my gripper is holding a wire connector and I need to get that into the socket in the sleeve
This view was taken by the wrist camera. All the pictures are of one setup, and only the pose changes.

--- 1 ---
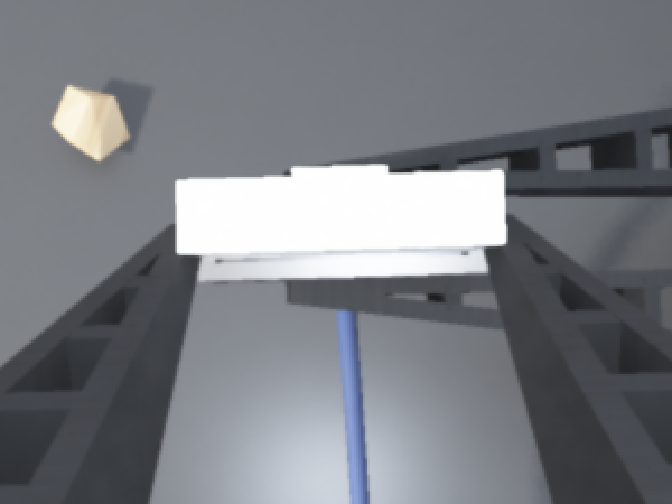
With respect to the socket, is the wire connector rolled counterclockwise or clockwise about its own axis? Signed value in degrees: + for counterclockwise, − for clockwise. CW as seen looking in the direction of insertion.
0

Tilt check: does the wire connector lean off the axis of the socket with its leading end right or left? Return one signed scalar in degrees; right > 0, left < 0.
0

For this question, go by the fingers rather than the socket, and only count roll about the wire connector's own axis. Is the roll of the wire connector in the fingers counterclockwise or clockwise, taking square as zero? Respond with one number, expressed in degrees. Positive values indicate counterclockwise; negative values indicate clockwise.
0

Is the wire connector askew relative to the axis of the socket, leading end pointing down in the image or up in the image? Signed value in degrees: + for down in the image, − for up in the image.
0
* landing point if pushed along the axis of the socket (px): (341, 230)

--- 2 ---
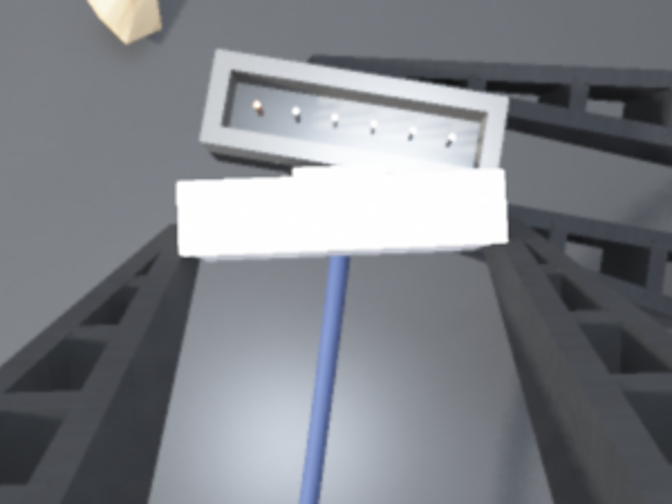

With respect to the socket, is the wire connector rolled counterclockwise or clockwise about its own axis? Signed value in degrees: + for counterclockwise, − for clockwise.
12

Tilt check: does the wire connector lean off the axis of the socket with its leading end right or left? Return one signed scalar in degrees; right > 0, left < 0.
-1

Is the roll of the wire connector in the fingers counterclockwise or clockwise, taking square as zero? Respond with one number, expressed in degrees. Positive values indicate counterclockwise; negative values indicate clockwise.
1

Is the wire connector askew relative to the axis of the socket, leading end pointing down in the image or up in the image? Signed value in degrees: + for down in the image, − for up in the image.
0
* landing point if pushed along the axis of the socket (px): (339, 227)

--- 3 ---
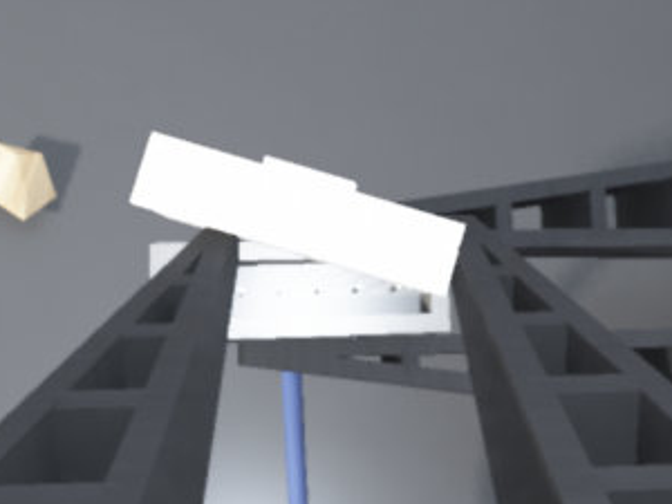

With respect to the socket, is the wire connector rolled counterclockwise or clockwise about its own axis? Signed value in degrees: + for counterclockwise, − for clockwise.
-18

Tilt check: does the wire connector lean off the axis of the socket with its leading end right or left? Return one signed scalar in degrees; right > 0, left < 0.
5

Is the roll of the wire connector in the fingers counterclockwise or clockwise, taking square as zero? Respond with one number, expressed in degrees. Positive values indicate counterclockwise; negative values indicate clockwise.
-18

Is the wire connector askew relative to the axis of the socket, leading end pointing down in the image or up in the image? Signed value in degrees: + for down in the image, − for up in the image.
-4
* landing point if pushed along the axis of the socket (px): (303, 231)

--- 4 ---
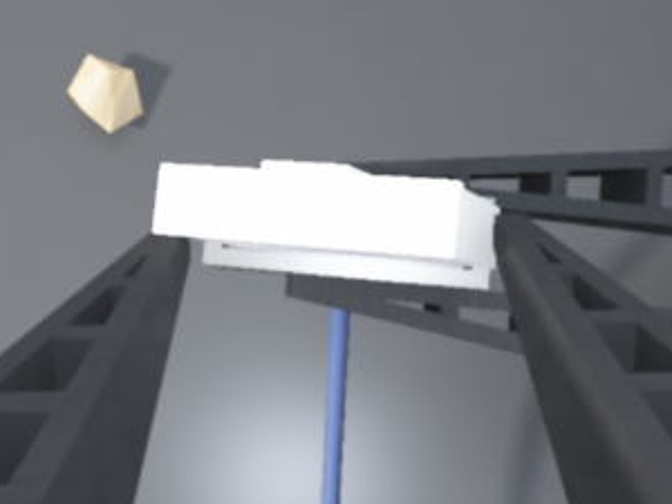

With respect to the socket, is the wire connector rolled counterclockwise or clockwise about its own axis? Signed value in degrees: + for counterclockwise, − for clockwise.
-1

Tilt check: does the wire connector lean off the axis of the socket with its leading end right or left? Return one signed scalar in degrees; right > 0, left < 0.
21

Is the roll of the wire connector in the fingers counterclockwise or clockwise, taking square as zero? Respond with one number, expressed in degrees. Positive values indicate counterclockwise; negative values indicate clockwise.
-8

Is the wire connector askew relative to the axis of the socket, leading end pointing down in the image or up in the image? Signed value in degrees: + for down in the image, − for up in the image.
2
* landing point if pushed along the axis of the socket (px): (364, 233)

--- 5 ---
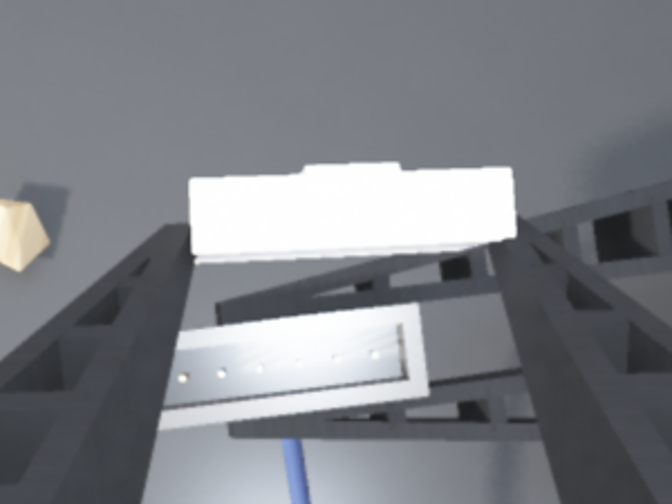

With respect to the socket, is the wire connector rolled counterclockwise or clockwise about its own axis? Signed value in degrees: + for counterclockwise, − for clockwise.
-4

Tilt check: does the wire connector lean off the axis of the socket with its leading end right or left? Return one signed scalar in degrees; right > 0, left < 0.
-5

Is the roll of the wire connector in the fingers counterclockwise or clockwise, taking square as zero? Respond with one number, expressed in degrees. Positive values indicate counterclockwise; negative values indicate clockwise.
1

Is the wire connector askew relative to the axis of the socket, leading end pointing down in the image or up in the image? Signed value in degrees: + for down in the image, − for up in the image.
1
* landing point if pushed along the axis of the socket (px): (324, 232)

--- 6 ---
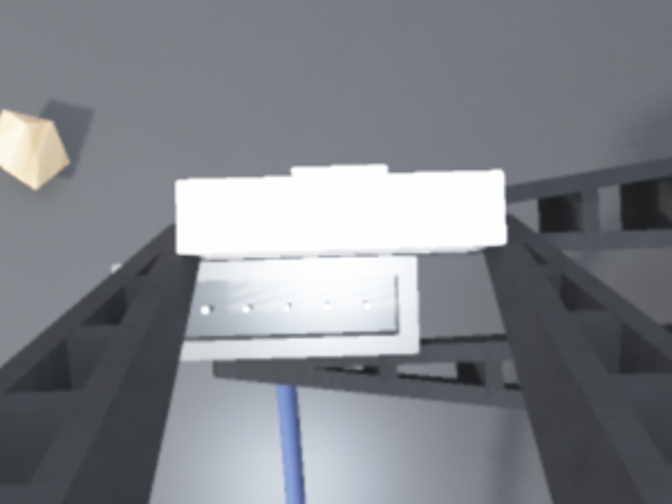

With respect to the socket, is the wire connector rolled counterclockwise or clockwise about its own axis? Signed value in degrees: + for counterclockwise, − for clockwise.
0

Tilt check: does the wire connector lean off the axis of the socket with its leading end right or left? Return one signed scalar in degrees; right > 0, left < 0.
1

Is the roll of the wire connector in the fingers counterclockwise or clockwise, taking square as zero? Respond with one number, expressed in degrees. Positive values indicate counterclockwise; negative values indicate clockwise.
0

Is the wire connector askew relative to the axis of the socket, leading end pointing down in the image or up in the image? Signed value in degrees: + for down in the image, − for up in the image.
2
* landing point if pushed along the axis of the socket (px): (341, 226)

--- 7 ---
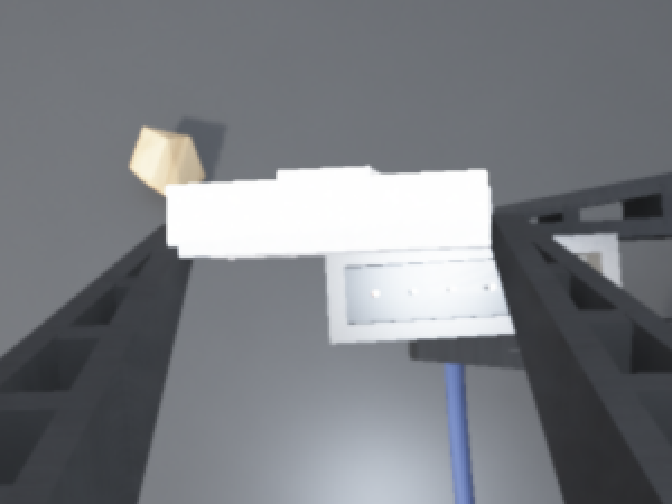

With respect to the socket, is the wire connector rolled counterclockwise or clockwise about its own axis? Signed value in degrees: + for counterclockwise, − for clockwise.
-1

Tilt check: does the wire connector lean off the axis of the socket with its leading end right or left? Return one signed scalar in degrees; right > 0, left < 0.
10

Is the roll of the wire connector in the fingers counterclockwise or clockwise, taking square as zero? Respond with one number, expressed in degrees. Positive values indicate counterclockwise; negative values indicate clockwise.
0

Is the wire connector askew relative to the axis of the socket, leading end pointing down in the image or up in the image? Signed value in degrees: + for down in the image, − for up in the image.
-1
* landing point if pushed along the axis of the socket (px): (358, 227)
